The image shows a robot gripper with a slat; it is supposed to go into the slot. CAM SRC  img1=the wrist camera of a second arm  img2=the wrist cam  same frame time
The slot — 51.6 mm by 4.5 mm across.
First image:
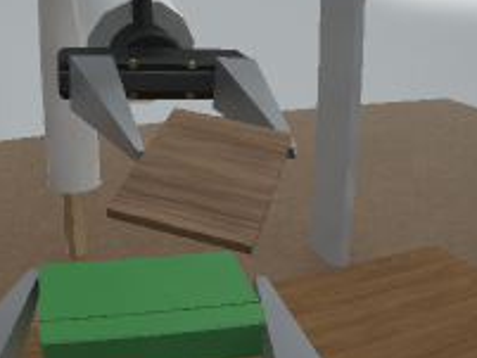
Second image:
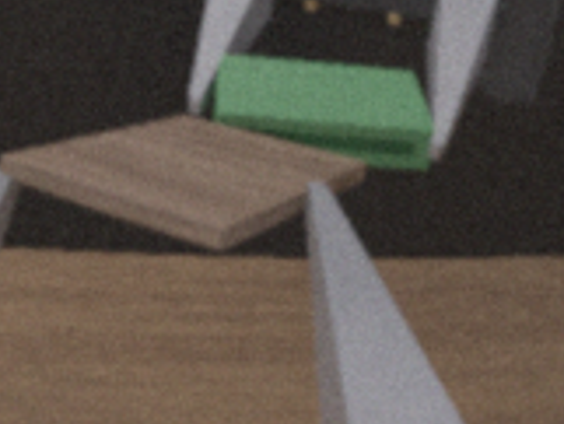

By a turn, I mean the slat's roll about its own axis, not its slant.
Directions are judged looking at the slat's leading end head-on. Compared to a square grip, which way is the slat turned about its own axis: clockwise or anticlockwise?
Anticlockwise
